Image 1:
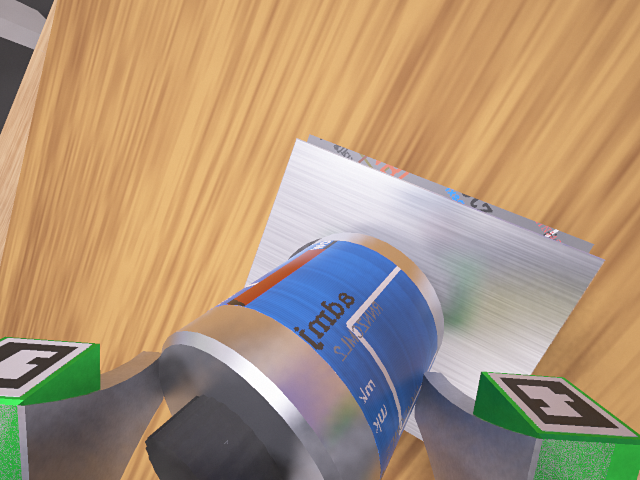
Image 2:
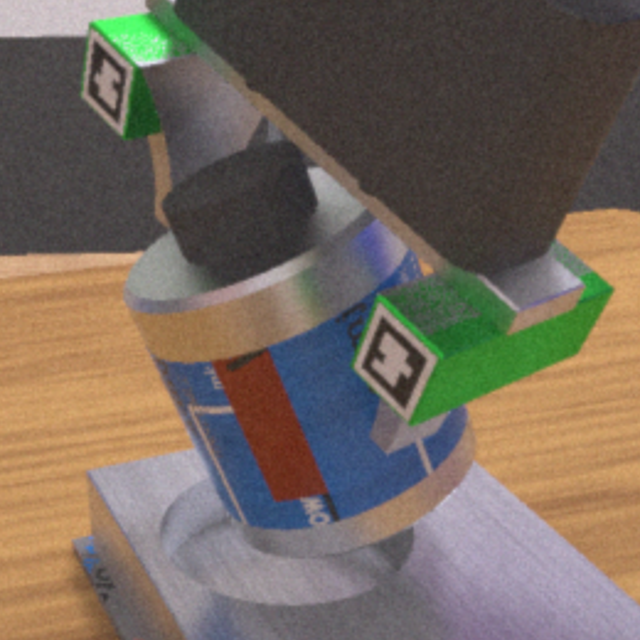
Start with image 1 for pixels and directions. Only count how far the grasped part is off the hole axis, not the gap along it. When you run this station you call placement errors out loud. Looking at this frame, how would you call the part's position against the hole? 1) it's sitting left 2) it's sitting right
2
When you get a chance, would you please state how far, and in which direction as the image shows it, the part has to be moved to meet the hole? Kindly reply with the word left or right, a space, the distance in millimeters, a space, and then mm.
left 15 mm
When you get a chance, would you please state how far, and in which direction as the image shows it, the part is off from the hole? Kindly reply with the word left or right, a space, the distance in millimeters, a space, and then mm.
right 15 mm
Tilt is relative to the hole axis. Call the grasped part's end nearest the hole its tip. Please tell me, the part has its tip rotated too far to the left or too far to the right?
Too far to the right.
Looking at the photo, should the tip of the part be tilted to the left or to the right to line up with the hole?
To the left.
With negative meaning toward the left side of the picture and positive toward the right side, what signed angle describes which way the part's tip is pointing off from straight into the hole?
+16.1°
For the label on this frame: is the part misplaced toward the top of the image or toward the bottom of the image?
Top
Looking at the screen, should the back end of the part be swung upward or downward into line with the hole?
upward
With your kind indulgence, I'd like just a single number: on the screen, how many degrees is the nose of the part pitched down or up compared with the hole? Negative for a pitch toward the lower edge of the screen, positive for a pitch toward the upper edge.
+14.8°
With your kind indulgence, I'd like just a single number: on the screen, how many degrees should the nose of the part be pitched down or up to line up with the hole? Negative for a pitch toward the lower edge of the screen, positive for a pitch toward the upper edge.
-14.8°
